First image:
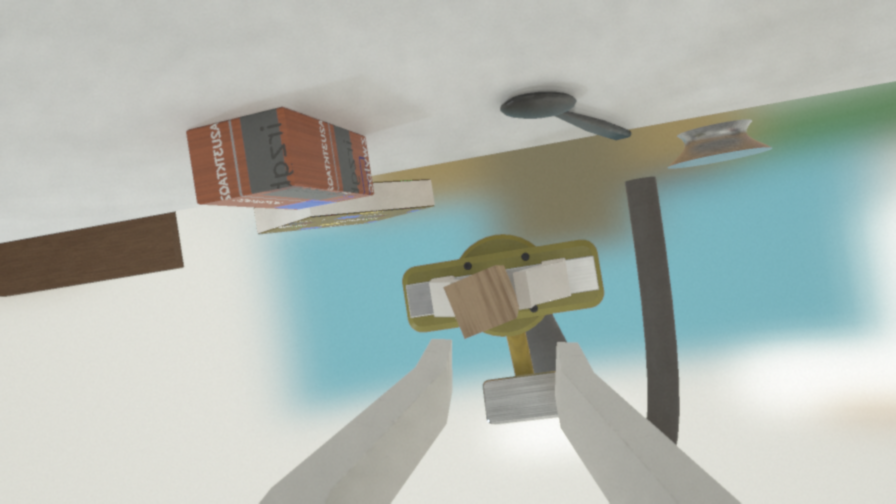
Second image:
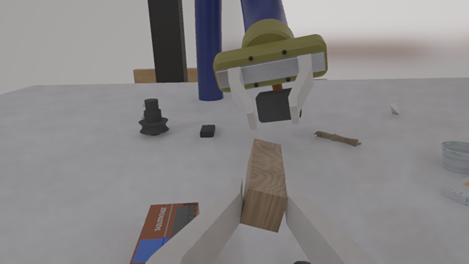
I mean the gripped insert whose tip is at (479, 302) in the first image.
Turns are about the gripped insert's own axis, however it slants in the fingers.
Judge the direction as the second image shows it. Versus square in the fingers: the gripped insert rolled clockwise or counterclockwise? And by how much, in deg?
Clockwise, 14°
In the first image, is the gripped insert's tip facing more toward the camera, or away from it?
Toward
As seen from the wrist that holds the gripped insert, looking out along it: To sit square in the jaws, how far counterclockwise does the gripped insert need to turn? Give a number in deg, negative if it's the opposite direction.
14
